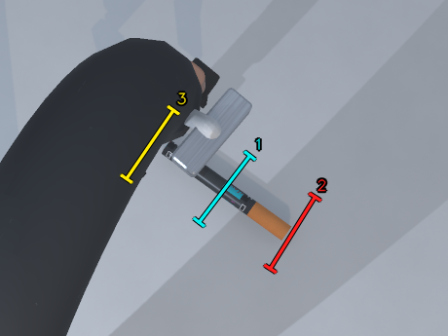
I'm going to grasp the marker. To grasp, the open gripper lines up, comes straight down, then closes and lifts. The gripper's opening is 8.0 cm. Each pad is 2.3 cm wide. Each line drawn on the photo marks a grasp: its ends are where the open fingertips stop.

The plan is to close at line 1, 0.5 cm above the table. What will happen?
It's held firmly, and lifts cleanly.
